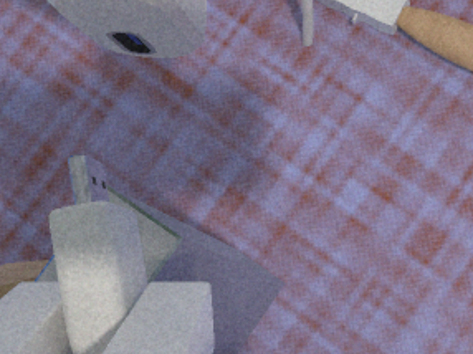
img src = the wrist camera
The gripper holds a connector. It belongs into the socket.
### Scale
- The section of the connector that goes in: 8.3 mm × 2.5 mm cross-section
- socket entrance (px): (132, 43)
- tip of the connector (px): (85, 160)
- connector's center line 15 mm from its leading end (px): (103, 271)
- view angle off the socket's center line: 74.0°
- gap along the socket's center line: 16.5 mm
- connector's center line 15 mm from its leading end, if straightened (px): (78, 274)
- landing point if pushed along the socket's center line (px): (92, 38)

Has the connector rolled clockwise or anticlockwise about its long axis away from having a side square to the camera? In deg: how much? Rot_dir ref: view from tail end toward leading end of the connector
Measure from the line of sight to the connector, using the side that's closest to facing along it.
17.8° anticlockwise

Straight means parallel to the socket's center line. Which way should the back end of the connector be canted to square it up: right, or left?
It should be canted left.

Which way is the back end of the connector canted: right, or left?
It's canted right.

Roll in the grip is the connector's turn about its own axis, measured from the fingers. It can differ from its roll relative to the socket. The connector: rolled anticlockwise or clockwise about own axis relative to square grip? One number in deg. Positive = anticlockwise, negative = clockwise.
0.1

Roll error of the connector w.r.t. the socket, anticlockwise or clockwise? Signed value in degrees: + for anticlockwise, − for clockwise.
-1.8

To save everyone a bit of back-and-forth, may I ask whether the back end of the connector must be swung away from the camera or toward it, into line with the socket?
Away

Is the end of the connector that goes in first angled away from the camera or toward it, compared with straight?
away
